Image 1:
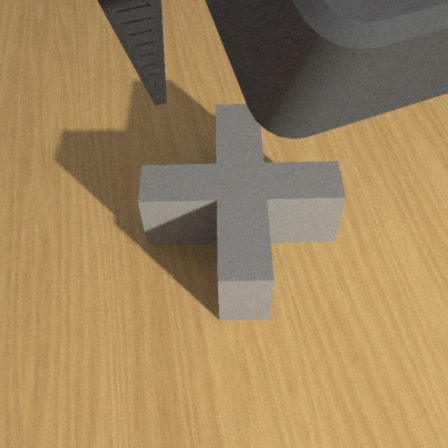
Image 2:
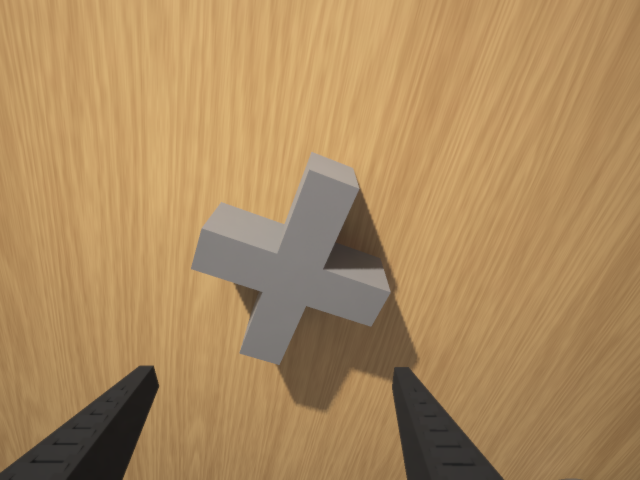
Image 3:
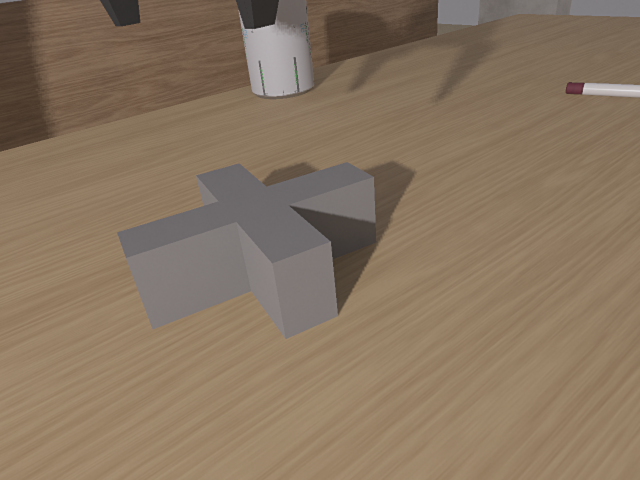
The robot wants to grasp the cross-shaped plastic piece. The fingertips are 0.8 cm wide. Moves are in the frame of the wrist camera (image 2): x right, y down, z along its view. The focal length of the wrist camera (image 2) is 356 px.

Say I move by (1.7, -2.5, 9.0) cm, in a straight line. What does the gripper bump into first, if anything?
The cross-shaped plastic piece

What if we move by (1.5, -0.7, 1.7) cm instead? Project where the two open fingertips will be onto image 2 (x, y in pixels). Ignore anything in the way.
(223, 334) and (426, 335)

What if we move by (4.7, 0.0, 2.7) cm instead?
(319, 347) and (507, 348)

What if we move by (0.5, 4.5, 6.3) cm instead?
(229, 421) and (376, 422)

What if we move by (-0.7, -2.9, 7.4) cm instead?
(211, 260) and (348, 261)
